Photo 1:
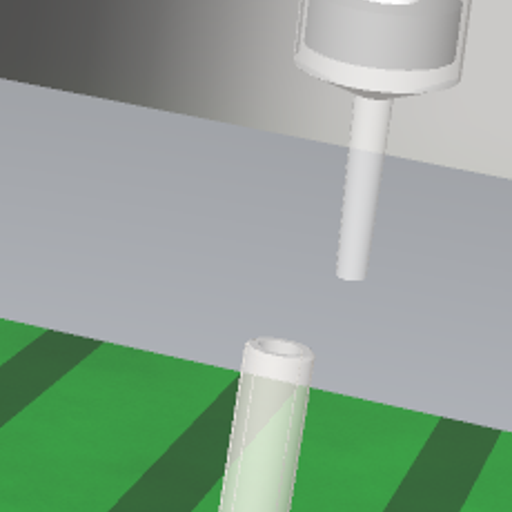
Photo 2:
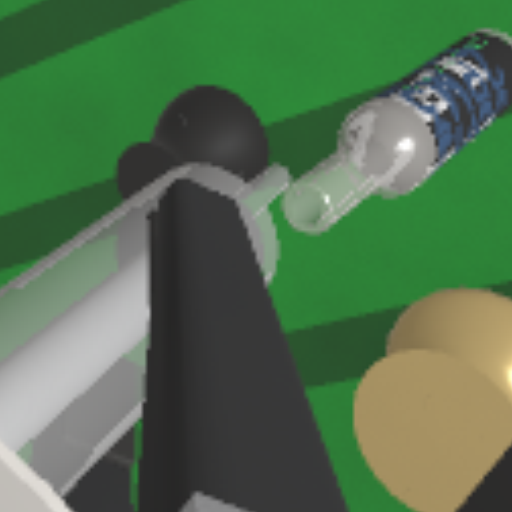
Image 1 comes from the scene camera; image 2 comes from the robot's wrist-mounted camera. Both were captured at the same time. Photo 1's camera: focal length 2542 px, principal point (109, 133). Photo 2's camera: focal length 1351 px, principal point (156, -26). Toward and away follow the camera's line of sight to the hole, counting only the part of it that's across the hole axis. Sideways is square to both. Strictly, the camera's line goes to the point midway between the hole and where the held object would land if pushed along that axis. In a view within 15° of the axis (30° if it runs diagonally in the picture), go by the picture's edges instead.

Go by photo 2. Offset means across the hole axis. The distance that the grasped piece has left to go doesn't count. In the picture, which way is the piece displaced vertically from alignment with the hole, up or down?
Up

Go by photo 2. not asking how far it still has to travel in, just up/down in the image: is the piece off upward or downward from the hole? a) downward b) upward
b

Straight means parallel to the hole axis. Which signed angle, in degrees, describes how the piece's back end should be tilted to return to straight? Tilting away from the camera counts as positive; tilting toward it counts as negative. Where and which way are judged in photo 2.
+5.9°

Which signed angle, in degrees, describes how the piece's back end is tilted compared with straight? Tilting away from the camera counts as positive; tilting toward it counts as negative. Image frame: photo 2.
-5.9°

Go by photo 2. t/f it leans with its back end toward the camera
true

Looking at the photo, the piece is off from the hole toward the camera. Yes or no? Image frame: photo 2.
Yes
